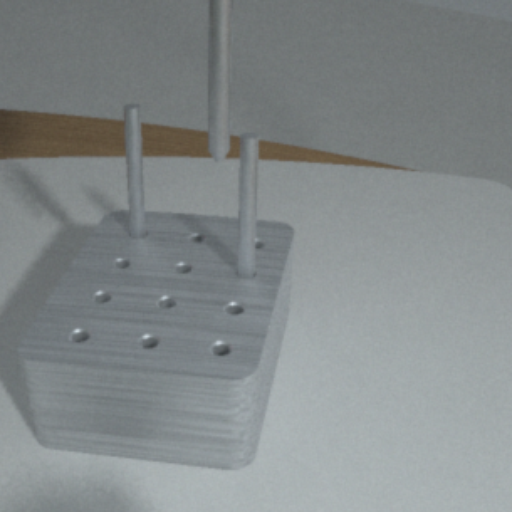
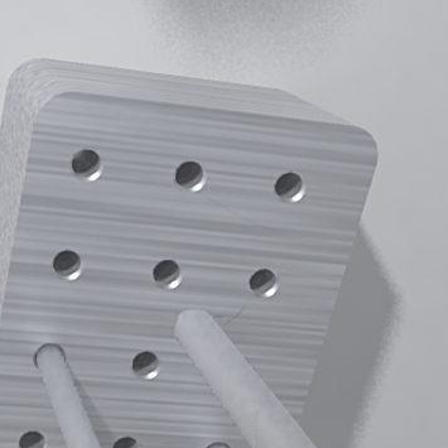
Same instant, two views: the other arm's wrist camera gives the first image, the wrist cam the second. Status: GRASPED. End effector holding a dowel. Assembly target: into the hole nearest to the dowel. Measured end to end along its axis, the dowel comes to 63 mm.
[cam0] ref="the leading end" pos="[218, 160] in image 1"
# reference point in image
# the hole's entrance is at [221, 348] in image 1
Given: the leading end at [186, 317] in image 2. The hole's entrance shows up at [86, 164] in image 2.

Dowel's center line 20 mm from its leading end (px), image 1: [219, 87]
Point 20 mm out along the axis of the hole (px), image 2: [113, 197]
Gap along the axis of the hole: 56.9 mm
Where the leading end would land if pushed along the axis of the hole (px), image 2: [90, 187]
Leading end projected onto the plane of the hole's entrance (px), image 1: [218, 338]
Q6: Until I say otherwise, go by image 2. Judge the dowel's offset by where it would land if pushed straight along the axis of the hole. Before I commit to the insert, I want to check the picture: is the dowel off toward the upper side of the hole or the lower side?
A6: It's off toward the lower side in the picture.
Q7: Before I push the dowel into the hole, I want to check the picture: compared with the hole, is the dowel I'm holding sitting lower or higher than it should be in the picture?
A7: lower
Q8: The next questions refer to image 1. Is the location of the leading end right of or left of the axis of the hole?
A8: Left
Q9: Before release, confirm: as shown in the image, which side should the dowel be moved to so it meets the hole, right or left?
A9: Right
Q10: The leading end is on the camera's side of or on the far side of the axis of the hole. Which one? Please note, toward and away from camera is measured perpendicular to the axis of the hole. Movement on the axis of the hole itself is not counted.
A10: Far side
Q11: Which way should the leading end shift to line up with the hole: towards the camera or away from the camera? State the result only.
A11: Towards
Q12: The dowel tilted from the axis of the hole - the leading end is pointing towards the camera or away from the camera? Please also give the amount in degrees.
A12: 0.0°
